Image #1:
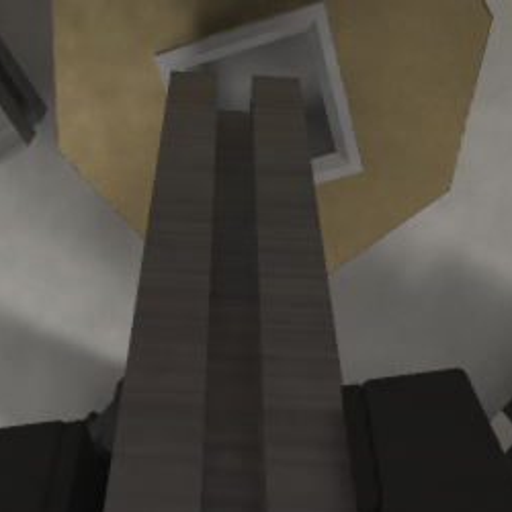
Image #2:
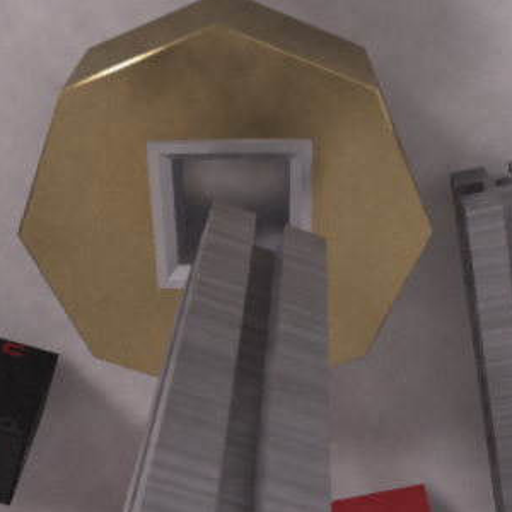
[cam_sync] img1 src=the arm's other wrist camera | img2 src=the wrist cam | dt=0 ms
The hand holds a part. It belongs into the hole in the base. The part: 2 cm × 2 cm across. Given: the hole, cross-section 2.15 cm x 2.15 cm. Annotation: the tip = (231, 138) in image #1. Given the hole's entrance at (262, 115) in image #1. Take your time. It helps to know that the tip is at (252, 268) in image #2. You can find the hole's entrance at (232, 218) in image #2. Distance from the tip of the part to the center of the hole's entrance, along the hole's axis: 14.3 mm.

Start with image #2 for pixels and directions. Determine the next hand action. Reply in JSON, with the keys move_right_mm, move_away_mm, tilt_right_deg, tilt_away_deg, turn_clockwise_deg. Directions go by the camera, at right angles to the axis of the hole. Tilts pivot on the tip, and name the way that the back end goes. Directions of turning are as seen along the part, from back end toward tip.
{"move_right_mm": -4.2, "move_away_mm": -2.6, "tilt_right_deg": 2, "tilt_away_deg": 0, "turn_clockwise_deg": -20}
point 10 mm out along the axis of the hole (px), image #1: (260, 138)
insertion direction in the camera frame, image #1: [0.04, -0.66, 0.75]
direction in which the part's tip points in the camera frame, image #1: [0.00, -0.66, 0.75]
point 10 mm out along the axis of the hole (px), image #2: (229, 242)
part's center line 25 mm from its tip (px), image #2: (241, 344)
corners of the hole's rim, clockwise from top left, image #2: (170, 163), (290, 163), (290, 269), (177, 270)
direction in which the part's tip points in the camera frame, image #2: [0.01, -0.49, 0.87]
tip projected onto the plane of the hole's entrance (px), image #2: (253, 232)
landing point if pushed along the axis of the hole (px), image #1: (235, 105)
